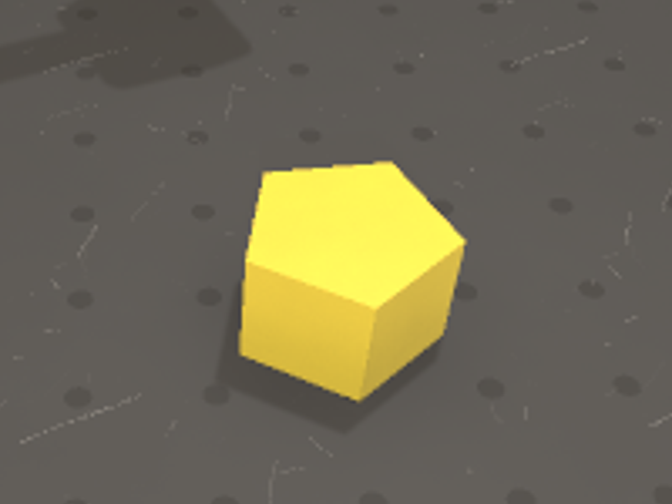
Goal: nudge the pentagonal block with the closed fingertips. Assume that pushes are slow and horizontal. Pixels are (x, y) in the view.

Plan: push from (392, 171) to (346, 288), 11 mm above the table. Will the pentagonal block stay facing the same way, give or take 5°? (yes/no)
no
